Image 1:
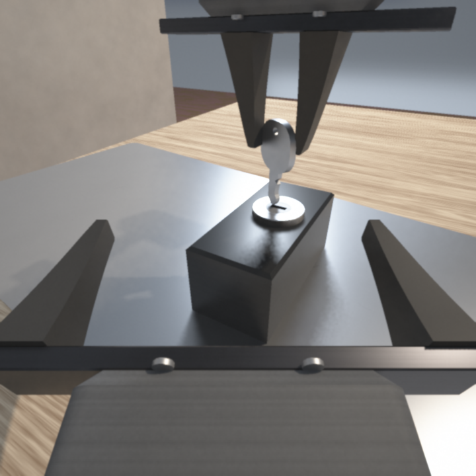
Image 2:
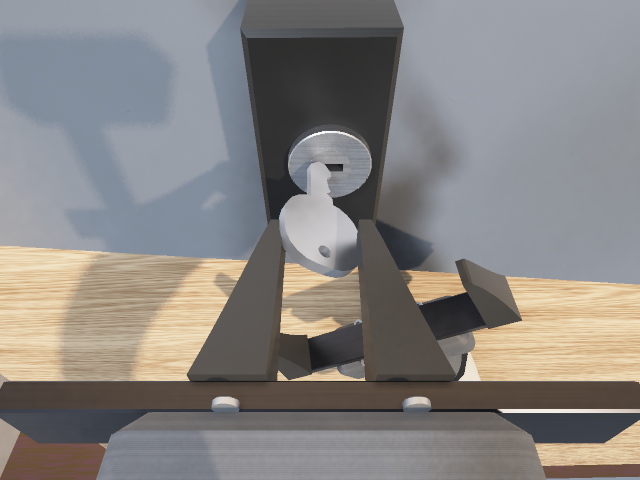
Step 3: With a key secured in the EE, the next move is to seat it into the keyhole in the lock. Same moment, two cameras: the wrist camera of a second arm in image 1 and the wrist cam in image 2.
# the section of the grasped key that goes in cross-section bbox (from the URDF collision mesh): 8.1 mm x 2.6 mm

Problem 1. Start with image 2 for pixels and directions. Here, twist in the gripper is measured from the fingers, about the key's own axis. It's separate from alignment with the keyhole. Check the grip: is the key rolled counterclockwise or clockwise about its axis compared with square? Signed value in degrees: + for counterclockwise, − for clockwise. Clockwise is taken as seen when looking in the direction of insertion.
-31
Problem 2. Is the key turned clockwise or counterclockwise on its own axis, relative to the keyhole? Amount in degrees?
Clockwise, 31°
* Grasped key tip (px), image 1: (273, 203)
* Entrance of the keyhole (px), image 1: (278, 207)
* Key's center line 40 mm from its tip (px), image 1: (278, 128)
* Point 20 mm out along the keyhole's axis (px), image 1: (281, 171)
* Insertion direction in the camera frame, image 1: [0.00, 0.84, 0.55]
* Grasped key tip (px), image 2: (319, 165)
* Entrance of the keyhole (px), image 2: (329, 167)
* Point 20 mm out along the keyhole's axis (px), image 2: (332, 209)
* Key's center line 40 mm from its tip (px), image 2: (321, 259)
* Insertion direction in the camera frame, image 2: [-0.02, -0.75, 0.66]
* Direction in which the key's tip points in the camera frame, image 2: [-0.01, -0.75, 0.66]
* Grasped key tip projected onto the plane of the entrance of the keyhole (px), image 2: (319, 164)
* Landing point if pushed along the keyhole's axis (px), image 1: (273, 204)
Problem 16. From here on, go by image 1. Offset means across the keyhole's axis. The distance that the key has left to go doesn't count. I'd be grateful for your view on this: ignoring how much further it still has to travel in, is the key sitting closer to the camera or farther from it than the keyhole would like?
farther
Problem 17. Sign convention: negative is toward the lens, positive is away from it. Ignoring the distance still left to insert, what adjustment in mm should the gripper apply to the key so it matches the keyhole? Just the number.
-2.7
